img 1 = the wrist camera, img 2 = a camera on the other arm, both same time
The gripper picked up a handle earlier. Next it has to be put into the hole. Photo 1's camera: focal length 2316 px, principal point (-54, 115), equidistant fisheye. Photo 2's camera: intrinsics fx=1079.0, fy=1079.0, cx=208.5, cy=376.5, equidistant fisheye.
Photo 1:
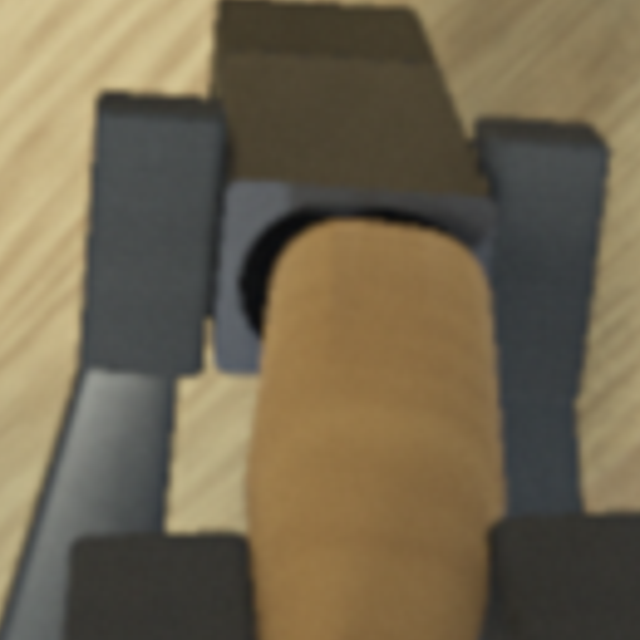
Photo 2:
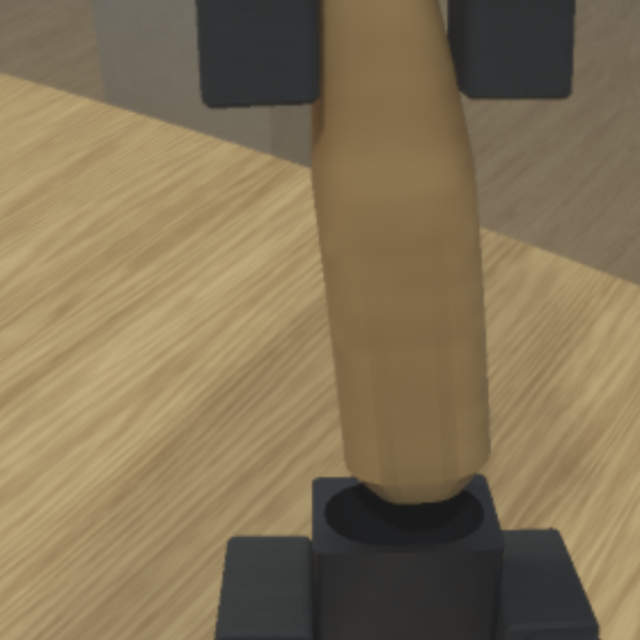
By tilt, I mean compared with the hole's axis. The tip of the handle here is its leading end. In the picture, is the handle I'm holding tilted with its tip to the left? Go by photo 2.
No
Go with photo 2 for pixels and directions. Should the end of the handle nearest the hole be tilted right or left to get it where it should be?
left
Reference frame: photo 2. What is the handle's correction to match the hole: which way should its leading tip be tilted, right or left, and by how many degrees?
Left, 5 degrees
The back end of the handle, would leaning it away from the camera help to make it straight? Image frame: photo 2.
Yes
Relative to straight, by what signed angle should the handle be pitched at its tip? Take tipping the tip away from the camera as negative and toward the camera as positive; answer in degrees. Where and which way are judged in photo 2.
+2°
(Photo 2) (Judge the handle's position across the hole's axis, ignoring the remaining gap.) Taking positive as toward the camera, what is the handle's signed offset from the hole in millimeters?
-2 mm
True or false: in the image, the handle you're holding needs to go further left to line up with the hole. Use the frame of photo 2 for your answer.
True
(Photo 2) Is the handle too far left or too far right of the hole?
right
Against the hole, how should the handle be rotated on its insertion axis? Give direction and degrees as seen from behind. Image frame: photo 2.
Anticlockwise 3°
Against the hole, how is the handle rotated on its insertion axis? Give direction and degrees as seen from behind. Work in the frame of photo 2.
Clockwise 3°
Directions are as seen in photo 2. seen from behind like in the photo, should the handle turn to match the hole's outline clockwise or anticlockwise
anticlockwise
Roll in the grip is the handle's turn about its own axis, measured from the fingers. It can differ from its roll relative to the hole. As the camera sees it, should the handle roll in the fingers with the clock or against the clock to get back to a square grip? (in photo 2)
against the clock
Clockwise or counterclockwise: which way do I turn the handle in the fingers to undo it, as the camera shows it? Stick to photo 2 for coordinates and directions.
counterclockwise
